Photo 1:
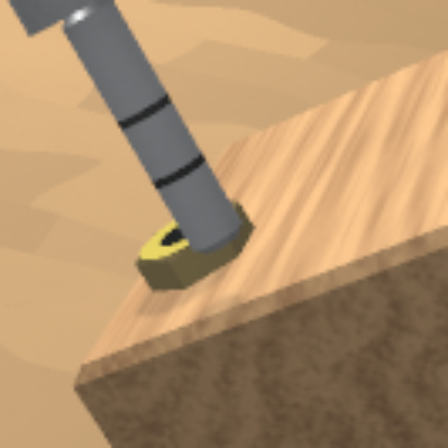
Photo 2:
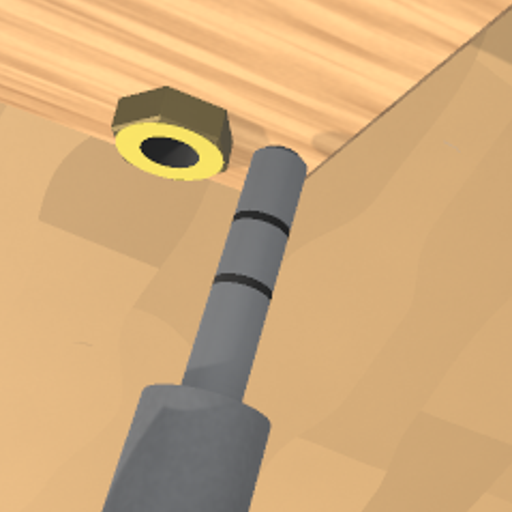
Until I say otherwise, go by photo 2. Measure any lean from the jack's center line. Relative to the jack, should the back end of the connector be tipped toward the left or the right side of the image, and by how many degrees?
Toward the right side, 5 degrees

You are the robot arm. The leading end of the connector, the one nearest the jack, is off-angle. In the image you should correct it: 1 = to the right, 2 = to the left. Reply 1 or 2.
2

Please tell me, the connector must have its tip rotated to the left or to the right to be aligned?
To the left.

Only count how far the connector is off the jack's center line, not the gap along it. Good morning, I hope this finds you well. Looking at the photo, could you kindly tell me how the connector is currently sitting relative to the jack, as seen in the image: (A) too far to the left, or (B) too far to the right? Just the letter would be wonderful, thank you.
B

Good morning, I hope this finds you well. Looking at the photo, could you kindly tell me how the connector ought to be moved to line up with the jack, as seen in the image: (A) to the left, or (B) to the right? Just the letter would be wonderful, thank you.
A

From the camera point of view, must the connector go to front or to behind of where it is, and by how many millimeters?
To behind, 5.4 mm
